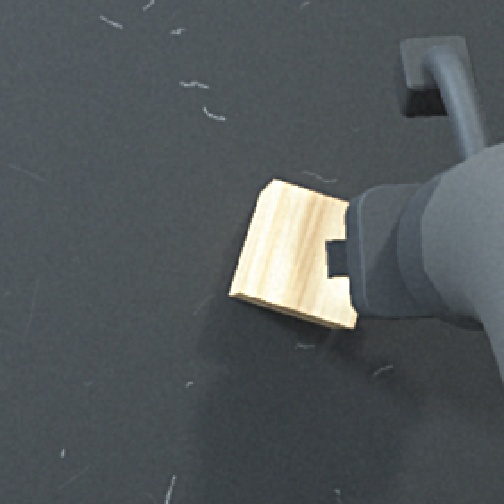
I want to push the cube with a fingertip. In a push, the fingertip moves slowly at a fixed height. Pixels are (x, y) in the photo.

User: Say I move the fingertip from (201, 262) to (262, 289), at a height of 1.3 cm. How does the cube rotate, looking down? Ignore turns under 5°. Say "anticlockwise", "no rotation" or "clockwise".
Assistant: anticlockwise
